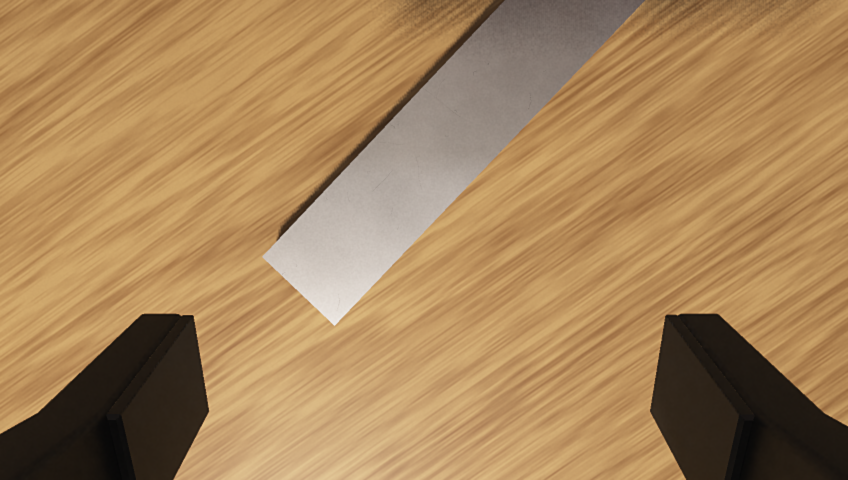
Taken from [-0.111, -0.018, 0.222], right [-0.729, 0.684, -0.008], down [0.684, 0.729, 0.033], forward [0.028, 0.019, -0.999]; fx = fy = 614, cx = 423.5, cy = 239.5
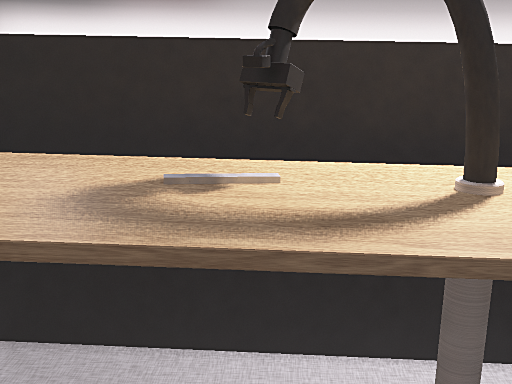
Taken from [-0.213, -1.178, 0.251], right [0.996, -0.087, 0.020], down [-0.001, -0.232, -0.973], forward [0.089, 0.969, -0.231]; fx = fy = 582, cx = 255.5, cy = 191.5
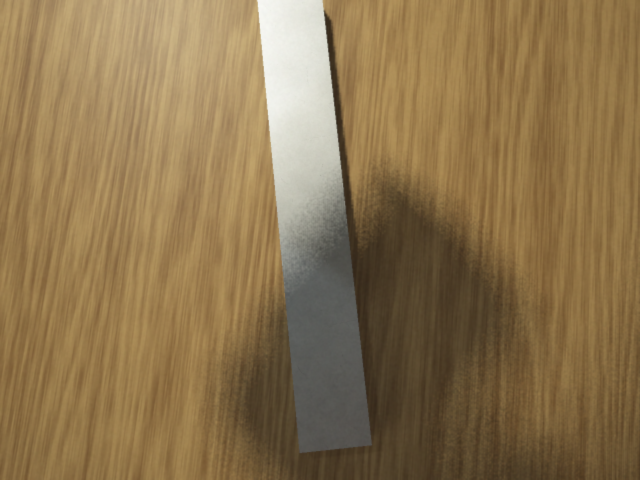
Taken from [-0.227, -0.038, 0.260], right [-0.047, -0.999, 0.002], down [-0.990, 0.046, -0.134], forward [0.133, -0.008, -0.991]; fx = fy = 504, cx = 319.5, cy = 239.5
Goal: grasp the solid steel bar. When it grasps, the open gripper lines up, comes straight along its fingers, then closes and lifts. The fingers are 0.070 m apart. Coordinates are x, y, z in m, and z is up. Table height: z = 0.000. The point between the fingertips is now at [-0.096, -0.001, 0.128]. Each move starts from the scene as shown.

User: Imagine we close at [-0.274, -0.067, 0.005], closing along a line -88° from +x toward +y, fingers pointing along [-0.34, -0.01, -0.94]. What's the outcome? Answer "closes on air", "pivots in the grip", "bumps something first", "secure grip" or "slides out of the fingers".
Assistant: bumps something first

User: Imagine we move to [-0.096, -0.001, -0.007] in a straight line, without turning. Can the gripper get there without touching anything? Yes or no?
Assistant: No

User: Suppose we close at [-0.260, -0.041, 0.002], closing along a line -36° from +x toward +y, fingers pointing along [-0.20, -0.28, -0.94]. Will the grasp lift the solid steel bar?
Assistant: No

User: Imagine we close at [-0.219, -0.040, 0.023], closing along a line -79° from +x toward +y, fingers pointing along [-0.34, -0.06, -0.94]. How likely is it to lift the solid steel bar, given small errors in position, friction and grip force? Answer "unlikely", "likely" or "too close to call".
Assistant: unlikely

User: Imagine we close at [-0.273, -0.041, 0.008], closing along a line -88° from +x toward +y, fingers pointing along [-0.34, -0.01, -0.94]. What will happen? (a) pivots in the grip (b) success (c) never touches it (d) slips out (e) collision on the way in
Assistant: a

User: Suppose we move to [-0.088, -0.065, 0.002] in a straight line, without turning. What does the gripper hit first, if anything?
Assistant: The solid steel bar
